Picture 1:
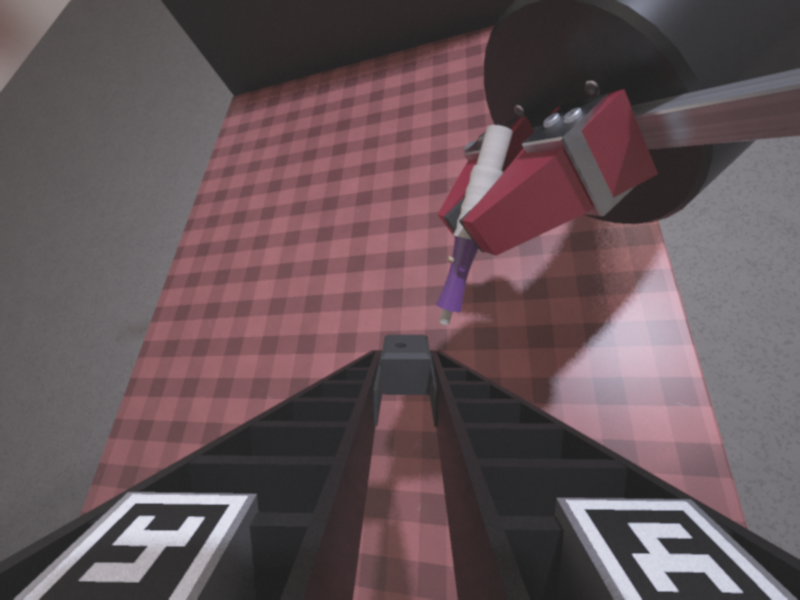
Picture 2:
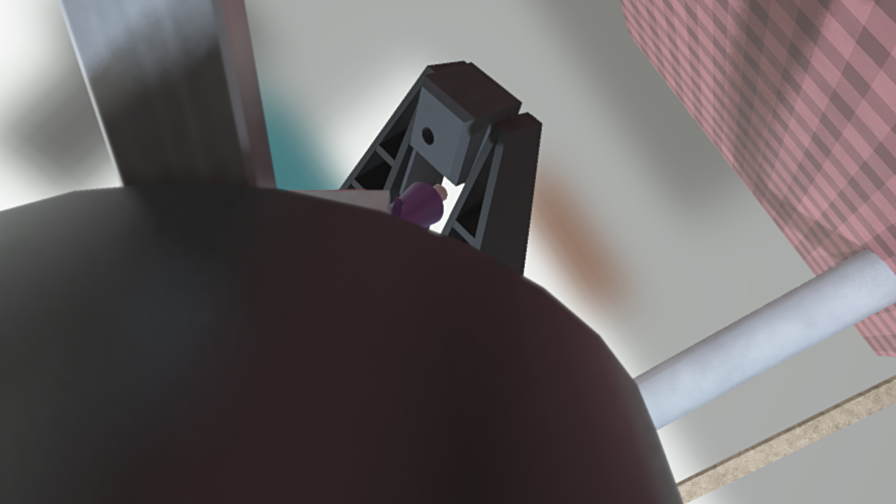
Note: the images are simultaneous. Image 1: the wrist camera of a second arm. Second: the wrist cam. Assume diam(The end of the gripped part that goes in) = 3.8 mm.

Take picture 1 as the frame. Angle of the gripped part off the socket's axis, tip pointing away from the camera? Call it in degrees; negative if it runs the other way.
-7
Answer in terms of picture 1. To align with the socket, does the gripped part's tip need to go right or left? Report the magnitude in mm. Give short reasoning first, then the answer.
Tip at (444, 323), socket at (400, 345)
Gap along the axis ≈ 9.1 mm
Pushed straight in, it lands at (443, 346)
Its miss has a component of 42.7 px right
Scale that way ≈ 2.74 px/mm
Offset = 42.7 / 2.74 = 15.6 mm
So: 15.6 mm left
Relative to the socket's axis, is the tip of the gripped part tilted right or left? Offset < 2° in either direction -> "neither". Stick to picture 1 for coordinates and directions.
left
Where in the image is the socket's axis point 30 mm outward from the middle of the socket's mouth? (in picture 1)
(400, 265)
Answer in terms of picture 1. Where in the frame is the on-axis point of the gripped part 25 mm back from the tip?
(463, 255)
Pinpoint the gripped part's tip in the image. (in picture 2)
(440, 192)
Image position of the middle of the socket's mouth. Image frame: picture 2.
(427, 136)
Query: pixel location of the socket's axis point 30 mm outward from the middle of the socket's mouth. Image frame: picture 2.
(314, 176)
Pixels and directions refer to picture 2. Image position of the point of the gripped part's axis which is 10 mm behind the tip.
(413, 211)
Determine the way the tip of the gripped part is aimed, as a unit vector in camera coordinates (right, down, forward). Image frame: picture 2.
[0.55, -0.44, 0.71]
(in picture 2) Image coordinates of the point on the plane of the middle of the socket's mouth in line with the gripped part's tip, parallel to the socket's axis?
(471, 179)
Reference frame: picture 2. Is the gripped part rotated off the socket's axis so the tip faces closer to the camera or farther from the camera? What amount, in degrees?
14° farther
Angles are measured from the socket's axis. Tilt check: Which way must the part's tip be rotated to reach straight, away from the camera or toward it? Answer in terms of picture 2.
The tip must be rotated 14° toward the camera.
